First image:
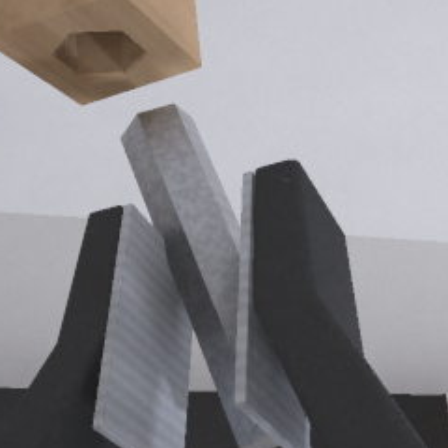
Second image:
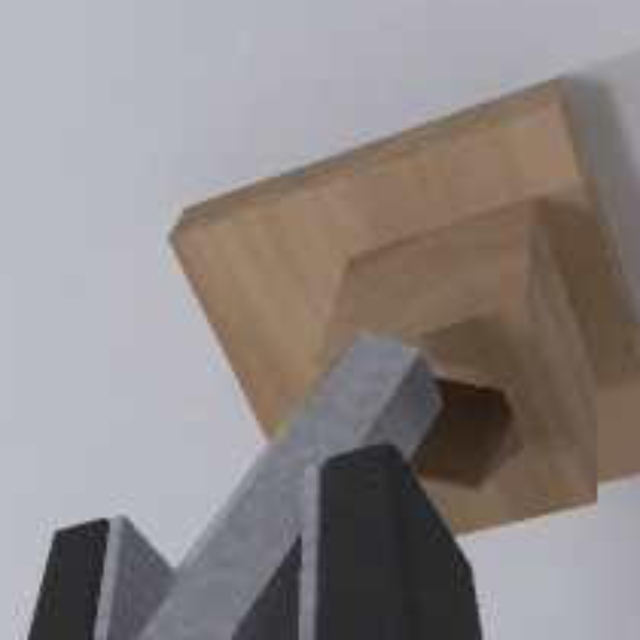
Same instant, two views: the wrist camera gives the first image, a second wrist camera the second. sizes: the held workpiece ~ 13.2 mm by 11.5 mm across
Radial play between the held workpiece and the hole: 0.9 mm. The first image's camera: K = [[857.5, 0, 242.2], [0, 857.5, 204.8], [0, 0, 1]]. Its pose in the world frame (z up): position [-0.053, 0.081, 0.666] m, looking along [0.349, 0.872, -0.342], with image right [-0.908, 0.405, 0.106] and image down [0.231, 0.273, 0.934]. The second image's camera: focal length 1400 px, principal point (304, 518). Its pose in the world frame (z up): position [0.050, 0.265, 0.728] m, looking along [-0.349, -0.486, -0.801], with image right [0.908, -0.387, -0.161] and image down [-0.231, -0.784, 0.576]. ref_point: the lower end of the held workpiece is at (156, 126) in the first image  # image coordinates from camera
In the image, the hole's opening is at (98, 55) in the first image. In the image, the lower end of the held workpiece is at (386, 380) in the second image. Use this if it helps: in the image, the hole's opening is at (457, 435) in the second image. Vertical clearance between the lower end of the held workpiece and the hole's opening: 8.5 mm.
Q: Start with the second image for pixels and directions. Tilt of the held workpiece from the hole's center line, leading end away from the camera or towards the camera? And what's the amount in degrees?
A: Towards, 9°
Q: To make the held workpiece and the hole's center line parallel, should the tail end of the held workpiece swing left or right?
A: Right
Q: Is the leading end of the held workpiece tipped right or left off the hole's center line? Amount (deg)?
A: Right, 15°
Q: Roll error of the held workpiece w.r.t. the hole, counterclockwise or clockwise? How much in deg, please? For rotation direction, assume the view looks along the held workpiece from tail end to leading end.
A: 0°
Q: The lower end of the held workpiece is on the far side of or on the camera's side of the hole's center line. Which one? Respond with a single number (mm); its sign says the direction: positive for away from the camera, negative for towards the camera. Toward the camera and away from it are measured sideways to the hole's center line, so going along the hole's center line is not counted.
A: -10
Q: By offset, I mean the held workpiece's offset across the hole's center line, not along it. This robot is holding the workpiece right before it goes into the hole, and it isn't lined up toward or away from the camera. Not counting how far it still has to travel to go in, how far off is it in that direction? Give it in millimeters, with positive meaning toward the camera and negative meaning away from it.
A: +10 mm
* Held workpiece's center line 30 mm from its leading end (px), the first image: (216, 274)
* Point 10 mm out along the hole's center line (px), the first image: (101, 109)
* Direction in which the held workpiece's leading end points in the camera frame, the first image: [-0.37, -0.82, 0.44]
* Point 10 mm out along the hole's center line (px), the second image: (450, 484)
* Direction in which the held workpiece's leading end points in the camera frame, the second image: [0.42, -0.63, 0.66]
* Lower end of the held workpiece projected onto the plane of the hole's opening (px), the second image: (395, 342)
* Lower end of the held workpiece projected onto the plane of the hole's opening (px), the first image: (152, 82)
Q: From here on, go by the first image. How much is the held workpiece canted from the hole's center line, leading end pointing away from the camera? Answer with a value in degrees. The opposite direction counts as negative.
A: 9
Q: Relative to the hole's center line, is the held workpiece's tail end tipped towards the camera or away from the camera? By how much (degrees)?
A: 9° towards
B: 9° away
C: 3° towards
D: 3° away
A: A
